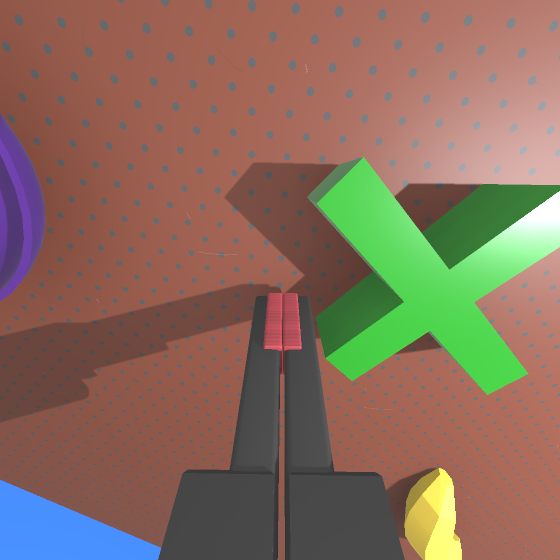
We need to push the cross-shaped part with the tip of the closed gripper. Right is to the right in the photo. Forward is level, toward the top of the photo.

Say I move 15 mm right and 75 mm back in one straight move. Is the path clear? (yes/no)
yes

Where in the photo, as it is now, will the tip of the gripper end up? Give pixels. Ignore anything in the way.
[305, 408]

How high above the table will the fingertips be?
11 mm
